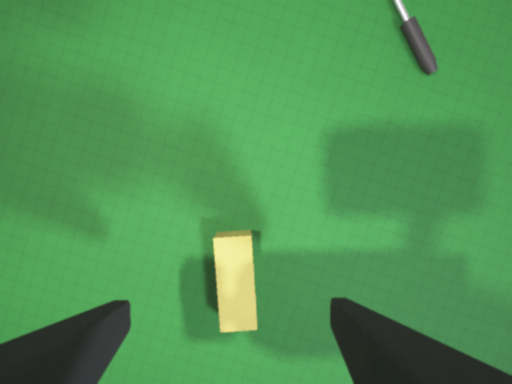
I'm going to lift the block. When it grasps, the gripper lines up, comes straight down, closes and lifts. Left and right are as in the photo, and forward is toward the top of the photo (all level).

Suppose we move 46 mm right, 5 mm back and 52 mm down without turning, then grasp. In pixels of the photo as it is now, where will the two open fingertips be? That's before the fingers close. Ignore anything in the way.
(235, 282) and (378, 280)

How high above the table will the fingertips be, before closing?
6 mm

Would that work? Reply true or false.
false

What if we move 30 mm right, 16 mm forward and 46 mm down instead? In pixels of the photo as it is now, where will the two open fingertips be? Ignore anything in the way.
(208, 253) and (357, 252)

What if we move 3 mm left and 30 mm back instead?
(125, 376) and (322, 373)

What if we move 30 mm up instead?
(95, 355) and (352, 351)

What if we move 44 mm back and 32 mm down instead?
(155, 361) and (314, 359)
